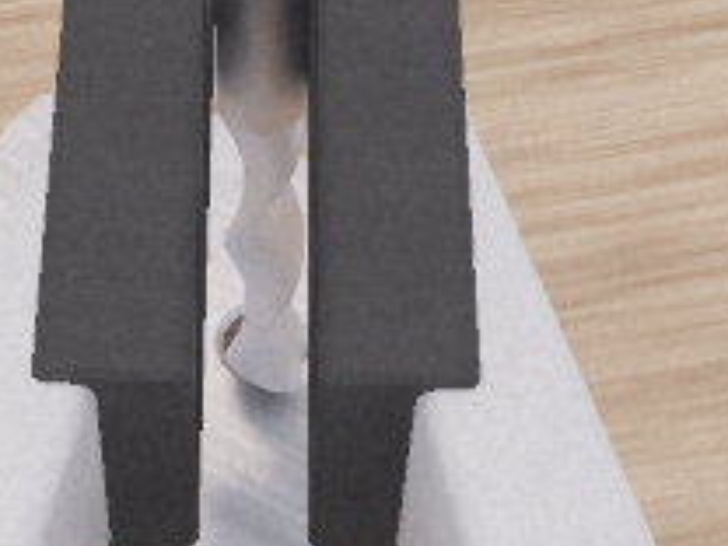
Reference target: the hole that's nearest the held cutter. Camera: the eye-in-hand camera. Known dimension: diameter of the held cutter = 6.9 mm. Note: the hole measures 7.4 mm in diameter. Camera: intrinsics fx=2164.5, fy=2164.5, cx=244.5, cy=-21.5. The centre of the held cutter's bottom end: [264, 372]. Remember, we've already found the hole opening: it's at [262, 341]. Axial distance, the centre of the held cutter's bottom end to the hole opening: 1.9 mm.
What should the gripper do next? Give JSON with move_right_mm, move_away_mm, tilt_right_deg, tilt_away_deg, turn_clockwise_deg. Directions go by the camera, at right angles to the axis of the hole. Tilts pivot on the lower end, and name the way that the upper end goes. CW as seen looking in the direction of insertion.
{"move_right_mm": -0.2, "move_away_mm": 4.2, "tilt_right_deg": 1, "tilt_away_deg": -2, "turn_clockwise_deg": 0}

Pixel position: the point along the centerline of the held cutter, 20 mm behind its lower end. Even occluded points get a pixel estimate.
[263, 241]

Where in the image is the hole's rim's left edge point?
[222, 340]

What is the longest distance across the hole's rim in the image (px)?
81

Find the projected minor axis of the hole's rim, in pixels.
70

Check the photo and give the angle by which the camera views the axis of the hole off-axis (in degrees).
30

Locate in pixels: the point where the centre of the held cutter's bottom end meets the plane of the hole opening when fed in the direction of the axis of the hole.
[264, 382]

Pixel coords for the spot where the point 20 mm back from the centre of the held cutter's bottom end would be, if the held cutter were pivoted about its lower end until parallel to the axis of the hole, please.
[265, 249]
